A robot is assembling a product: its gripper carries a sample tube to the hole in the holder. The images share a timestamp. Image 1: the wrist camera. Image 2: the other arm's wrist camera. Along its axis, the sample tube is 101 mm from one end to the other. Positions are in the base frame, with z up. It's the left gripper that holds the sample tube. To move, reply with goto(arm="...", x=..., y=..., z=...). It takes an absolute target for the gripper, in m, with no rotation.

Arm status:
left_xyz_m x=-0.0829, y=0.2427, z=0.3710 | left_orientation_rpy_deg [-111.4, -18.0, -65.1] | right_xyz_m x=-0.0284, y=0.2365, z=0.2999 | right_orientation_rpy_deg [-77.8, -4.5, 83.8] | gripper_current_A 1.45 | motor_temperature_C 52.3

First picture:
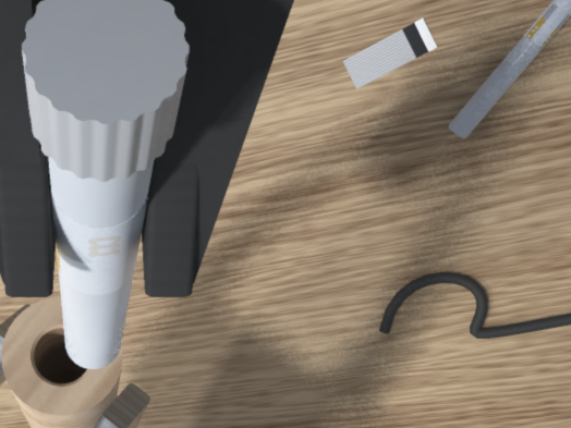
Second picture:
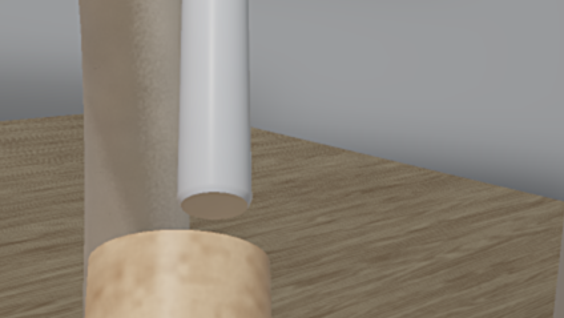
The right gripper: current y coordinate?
0.2365
